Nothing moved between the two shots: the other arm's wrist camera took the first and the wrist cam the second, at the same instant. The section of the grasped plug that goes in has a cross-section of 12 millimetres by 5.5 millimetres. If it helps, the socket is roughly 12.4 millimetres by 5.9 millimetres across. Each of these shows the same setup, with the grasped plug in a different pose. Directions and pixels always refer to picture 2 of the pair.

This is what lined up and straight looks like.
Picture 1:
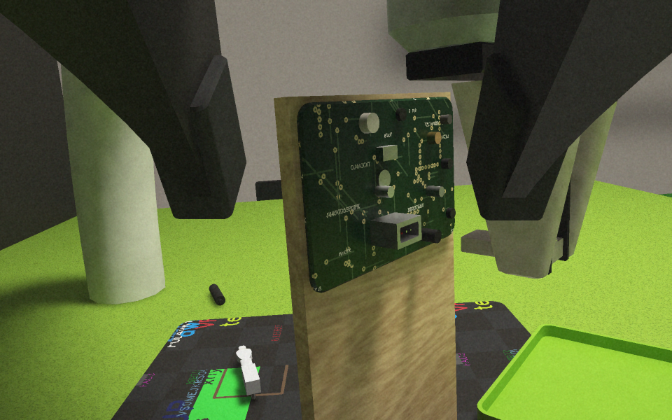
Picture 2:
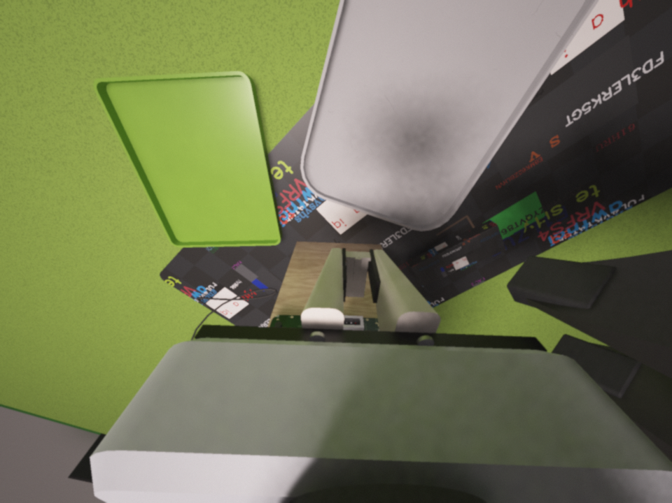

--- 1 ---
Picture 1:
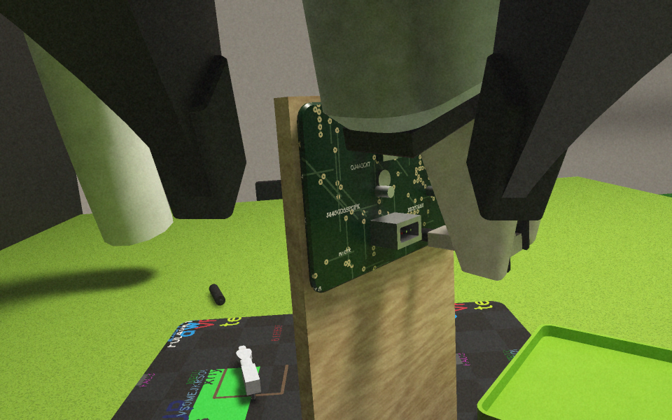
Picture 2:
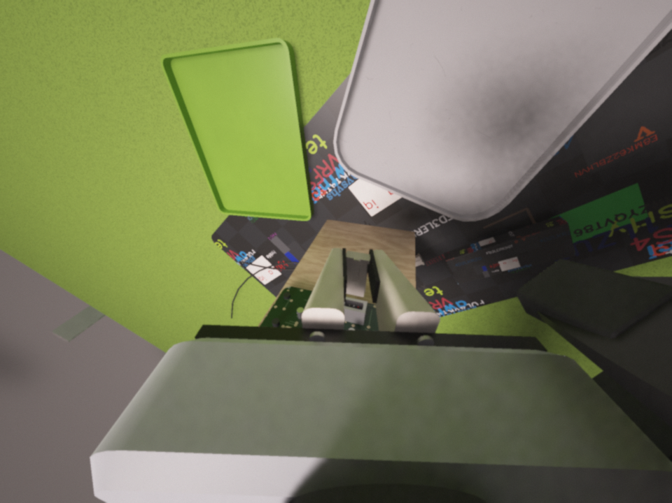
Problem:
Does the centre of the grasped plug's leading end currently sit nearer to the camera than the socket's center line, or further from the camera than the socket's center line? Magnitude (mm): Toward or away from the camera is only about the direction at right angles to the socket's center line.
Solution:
0.0 mm

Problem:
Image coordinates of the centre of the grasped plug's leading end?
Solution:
(355, 292)

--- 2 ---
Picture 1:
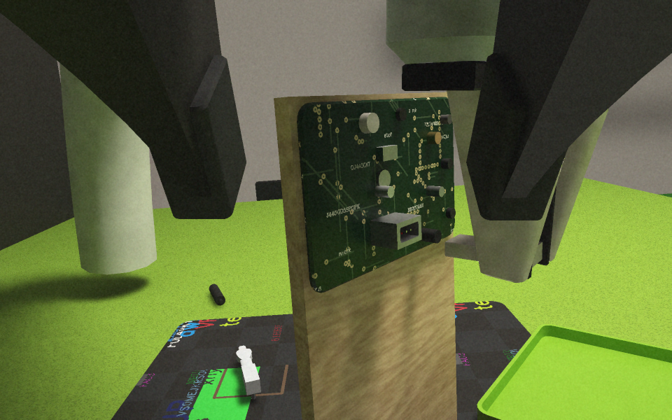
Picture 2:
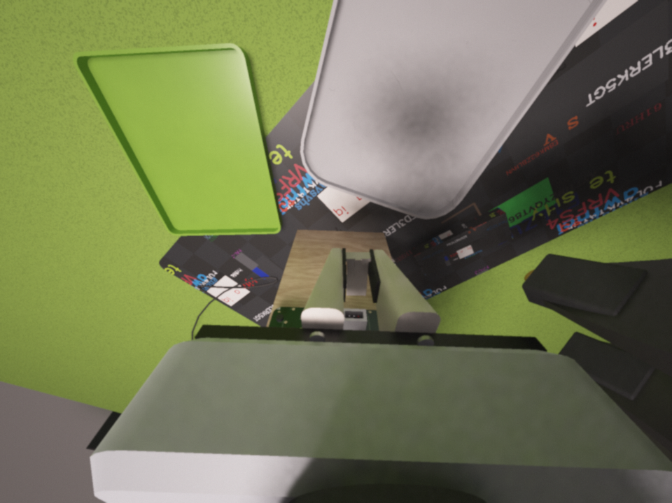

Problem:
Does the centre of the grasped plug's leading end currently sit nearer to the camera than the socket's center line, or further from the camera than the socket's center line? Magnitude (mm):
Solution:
2.6 mm further

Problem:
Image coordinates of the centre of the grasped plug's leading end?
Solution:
(356, 292)

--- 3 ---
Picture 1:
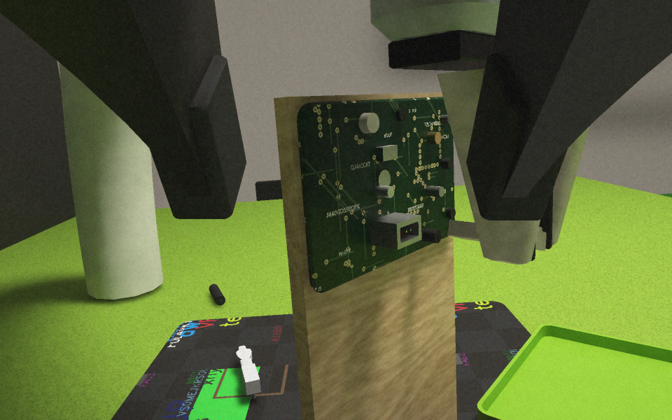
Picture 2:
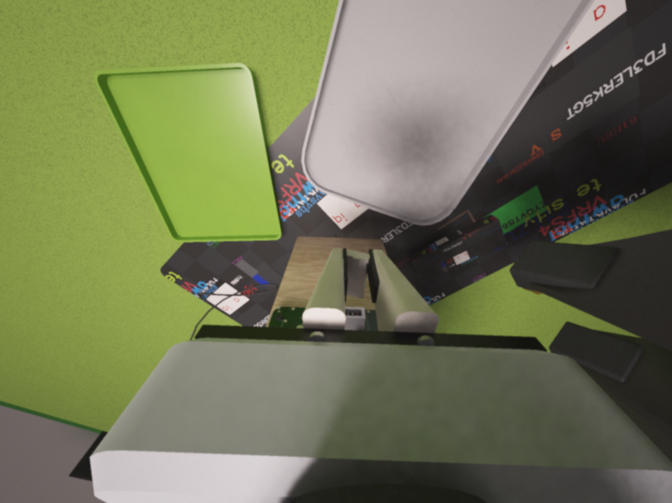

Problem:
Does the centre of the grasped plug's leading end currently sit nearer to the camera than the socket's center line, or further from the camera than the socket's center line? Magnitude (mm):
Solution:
3.1 mm nearer

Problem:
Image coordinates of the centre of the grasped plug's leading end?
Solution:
(353, 294)
